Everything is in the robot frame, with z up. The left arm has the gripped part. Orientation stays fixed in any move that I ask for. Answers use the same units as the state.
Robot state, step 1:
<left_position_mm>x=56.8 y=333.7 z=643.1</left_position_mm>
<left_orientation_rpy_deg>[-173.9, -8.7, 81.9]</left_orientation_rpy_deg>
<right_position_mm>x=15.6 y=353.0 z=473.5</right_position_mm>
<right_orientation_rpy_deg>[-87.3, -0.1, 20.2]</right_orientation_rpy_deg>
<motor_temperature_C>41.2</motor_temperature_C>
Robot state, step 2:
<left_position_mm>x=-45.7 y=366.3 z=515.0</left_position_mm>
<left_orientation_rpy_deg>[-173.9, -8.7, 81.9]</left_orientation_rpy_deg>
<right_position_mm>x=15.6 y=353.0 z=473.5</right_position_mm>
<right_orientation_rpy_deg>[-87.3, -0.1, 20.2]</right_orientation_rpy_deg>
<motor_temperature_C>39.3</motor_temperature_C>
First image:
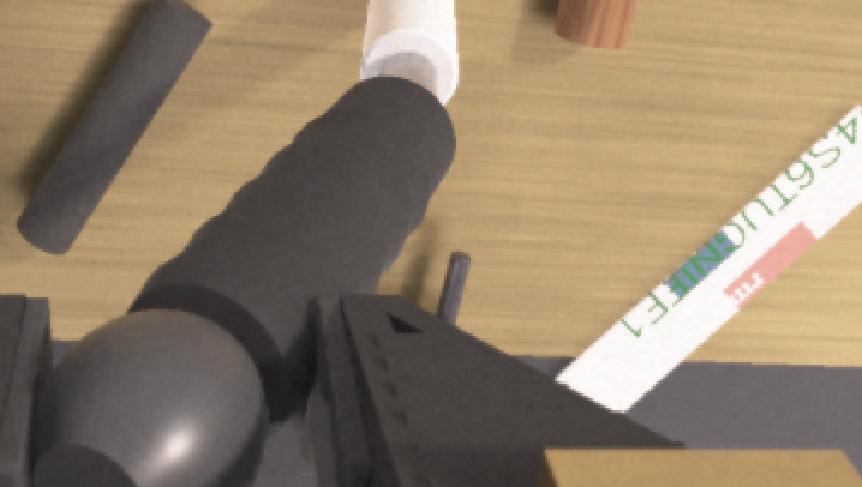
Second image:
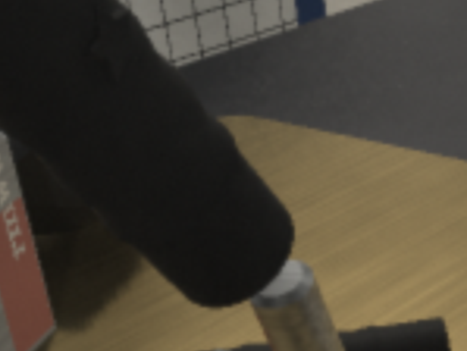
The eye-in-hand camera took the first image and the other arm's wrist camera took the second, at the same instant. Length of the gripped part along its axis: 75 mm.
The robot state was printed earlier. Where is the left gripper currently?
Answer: x=-45.7 y=366.3 z=515.0
